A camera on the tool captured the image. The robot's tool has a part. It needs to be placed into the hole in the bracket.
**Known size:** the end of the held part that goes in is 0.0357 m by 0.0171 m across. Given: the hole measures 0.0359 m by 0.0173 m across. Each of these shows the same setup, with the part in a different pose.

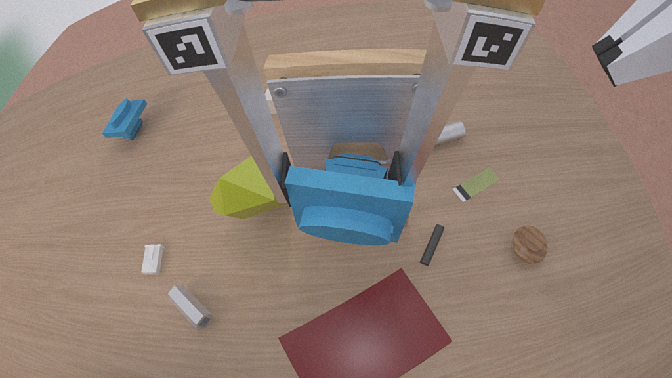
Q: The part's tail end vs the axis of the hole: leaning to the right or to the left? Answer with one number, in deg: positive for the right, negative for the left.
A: -7
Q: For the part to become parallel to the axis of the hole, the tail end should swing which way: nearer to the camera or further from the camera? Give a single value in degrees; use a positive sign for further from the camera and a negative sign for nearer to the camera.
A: 0
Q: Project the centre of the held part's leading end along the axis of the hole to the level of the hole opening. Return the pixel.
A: (357, 153)

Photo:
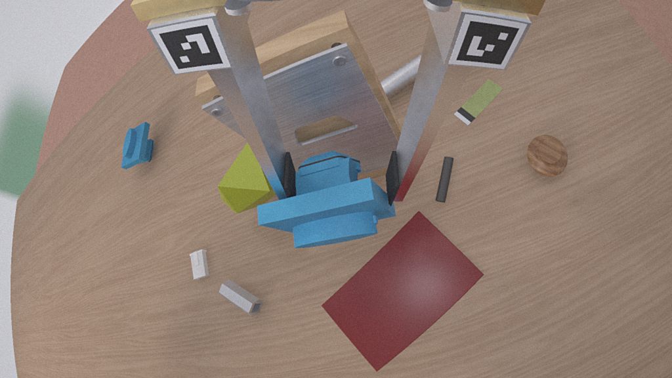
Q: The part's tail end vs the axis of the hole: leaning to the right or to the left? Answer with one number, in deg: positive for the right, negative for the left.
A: 0
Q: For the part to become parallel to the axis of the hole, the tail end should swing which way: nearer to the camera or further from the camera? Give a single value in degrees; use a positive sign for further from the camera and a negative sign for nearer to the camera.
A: -3
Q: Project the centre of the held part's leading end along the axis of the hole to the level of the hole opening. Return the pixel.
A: (320, 133)

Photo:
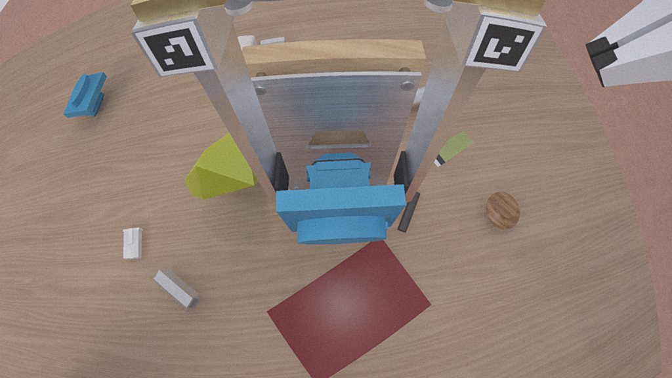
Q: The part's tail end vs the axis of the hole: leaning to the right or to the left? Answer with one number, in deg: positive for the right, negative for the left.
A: +1
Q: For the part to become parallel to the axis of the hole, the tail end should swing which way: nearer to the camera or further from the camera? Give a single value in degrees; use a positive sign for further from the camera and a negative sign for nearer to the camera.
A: -2
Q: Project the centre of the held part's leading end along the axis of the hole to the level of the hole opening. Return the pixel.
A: (337, 141)

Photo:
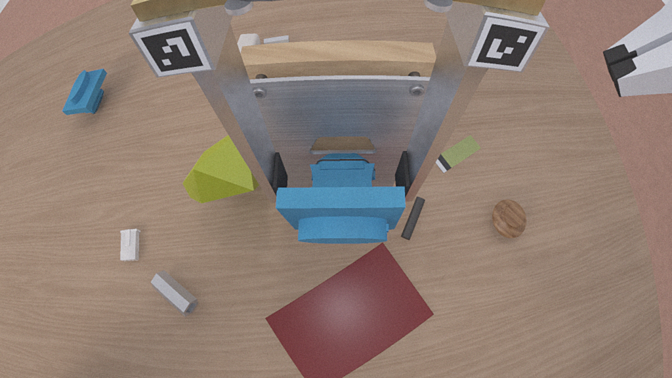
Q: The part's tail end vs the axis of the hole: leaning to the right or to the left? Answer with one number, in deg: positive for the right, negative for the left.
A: -1
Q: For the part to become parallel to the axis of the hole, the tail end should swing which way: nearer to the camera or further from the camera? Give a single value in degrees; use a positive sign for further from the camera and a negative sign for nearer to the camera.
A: -1
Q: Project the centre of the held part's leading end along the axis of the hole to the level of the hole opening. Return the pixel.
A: (342, 152)

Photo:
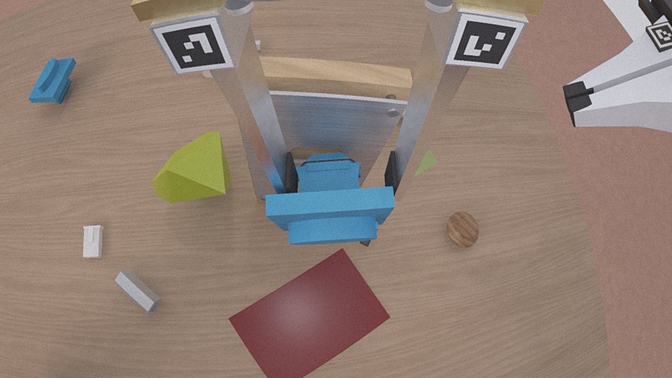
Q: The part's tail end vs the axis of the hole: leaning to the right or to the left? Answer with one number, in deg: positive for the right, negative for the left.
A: +3
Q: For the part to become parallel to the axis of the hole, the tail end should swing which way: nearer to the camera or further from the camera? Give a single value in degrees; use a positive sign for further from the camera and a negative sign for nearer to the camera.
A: -5
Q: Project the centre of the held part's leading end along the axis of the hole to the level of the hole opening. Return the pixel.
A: (327, 152)

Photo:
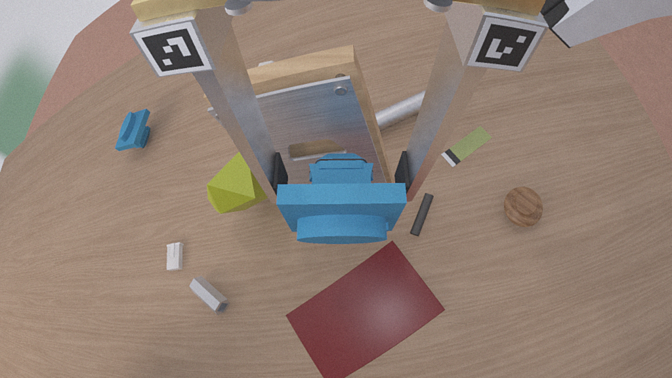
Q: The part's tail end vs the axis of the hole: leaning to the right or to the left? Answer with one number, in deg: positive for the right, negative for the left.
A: 0
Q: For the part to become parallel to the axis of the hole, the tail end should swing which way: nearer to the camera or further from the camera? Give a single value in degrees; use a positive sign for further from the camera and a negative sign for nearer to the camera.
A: -1
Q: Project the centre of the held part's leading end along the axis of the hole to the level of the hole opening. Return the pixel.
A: (340, 140)

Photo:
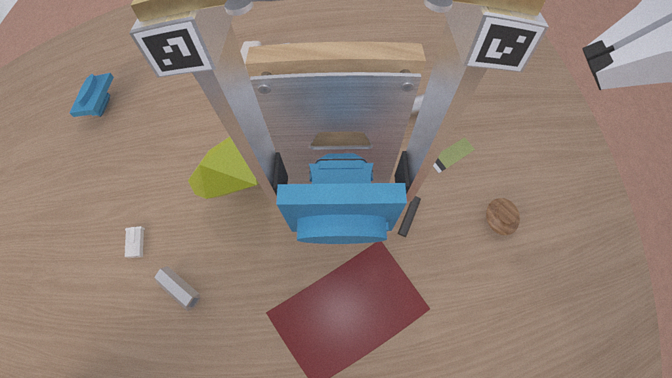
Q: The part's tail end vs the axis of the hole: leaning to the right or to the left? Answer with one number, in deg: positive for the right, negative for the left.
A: 0
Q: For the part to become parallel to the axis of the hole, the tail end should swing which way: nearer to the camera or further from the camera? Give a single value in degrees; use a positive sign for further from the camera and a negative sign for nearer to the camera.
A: 0
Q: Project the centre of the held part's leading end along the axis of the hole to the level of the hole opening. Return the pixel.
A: (340, 140)

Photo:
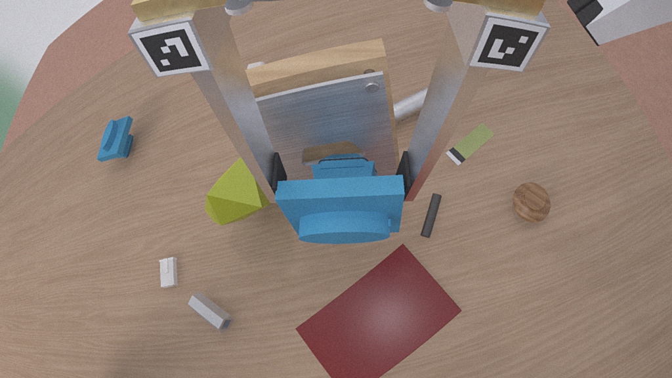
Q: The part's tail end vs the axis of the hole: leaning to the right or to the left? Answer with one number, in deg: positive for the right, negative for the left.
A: -4
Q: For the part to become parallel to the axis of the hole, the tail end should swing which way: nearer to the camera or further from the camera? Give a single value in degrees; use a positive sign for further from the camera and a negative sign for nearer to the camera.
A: +5
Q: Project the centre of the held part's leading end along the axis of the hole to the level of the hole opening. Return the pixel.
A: (343, 154)
